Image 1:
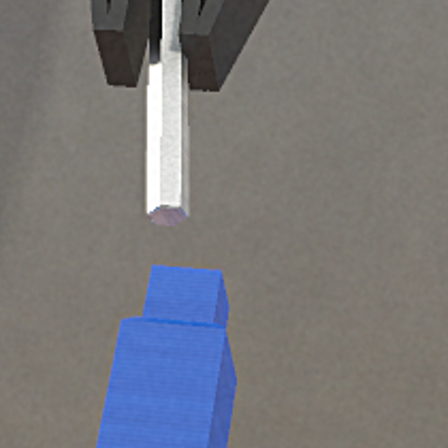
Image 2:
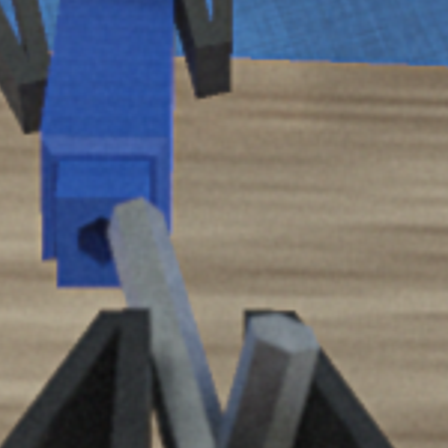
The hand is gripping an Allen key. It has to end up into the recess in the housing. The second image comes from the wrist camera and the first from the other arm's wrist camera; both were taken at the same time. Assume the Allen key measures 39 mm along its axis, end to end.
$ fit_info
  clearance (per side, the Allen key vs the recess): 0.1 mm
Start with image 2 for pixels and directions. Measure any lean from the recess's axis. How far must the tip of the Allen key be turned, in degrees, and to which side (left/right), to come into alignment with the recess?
9 degrees, right

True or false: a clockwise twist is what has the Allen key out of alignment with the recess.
True

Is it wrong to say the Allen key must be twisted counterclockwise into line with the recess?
No

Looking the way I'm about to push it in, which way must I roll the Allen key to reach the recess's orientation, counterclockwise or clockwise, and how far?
Counterclockwise, 14°.

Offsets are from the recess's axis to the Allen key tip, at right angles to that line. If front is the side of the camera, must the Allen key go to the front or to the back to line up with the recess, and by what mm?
To the back, 4.4 mm.

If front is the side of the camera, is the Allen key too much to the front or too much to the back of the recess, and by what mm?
Too much to the front, 4.4 mm.

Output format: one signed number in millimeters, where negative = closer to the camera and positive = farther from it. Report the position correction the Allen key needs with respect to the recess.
4.4

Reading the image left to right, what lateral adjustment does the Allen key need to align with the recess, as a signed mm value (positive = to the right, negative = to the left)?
-2.2 mm

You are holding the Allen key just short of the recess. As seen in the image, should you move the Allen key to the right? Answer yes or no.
No
